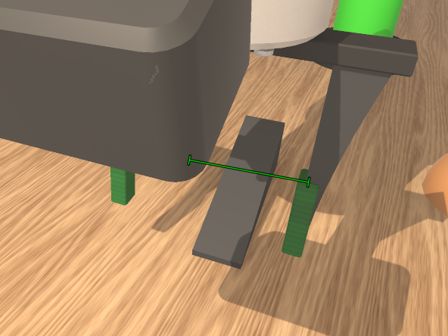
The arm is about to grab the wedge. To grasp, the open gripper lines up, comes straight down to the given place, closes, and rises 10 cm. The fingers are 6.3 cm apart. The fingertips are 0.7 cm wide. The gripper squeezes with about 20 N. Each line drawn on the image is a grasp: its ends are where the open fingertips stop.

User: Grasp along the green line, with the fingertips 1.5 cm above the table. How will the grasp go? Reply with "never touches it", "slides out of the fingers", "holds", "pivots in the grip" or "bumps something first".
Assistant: holds
